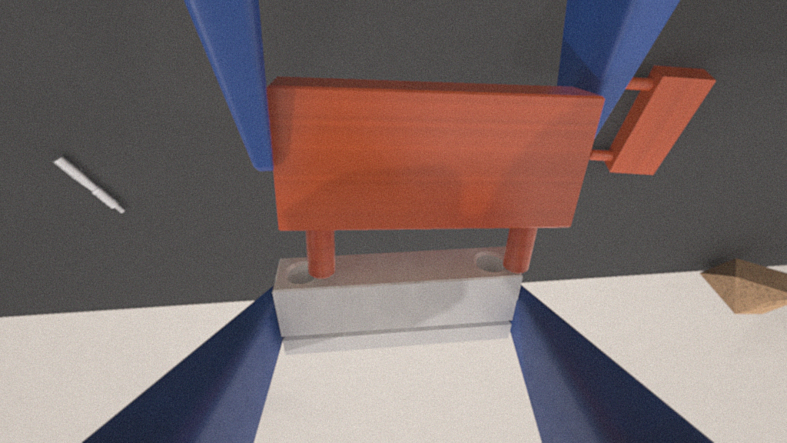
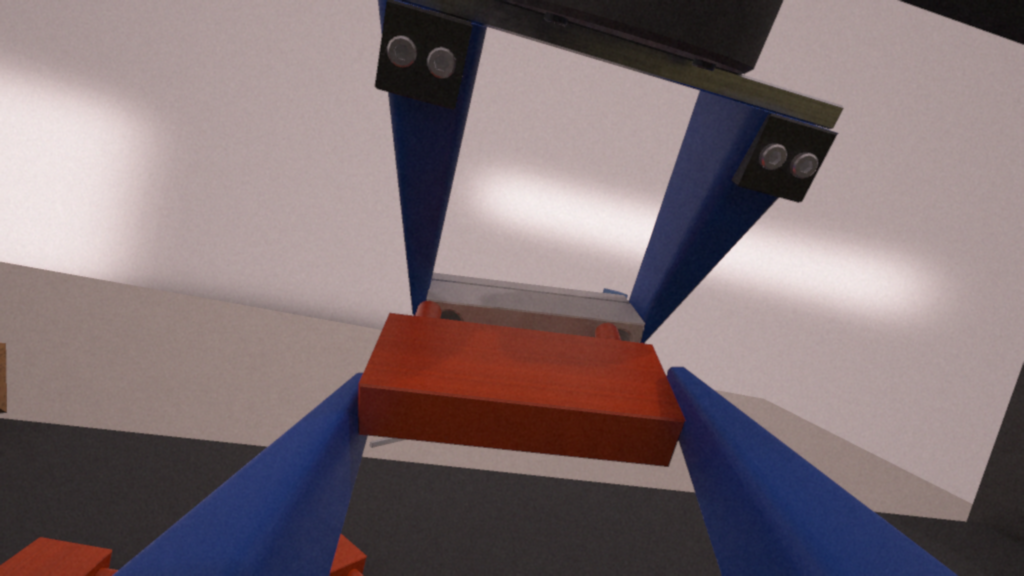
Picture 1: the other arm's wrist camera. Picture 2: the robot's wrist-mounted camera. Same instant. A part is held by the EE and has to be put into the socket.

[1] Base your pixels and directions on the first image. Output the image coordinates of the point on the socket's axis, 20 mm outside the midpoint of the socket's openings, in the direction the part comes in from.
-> (399, 197)
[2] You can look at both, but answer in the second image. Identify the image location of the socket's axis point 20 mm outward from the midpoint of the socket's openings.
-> (543, 368)
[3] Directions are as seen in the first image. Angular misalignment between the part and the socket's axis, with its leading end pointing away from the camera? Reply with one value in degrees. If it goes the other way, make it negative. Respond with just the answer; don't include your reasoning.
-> -6
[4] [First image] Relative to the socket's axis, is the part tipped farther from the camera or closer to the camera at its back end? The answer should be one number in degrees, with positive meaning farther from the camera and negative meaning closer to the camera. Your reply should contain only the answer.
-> 6
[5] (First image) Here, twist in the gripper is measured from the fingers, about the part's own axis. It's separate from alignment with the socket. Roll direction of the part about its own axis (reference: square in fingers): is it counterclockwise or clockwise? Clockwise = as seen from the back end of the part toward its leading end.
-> clockwise
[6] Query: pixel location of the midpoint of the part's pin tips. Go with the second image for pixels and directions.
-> (518, 320)
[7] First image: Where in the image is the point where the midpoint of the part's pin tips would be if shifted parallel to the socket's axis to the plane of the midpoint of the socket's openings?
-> (421, 275)
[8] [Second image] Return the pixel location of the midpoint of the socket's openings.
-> (534, 333)
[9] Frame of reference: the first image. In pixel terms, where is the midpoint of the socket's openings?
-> (398, 266)
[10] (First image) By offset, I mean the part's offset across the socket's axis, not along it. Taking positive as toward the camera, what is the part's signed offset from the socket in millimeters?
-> +3 mm
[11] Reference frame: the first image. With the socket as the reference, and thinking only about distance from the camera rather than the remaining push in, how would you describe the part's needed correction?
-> Further from the camera
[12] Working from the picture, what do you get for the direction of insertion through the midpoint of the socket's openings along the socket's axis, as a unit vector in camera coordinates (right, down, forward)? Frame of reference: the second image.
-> [-0.07, -0.35, 0.93]
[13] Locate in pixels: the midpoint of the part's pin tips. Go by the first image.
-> (421, 270)
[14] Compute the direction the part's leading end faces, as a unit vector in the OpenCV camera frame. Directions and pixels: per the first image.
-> [-0.05, 0.89, 0.45]
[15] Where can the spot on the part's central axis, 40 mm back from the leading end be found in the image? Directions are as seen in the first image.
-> (436, 100)
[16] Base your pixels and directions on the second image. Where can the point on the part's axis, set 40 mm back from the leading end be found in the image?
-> (520, 419)
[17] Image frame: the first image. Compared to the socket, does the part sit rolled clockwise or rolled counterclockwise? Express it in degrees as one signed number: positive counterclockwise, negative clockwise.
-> 1
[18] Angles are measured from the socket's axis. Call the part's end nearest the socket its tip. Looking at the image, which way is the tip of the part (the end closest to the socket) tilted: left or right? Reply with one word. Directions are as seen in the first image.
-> left
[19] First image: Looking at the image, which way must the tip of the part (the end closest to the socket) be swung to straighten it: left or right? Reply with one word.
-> right
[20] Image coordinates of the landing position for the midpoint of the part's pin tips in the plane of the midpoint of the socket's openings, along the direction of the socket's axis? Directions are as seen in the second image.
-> (518, 318)
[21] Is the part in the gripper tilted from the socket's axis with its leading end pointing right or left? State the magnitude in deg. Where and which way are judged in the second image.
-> right, 5°
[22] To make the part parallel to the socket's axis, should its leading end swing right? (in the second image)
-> no
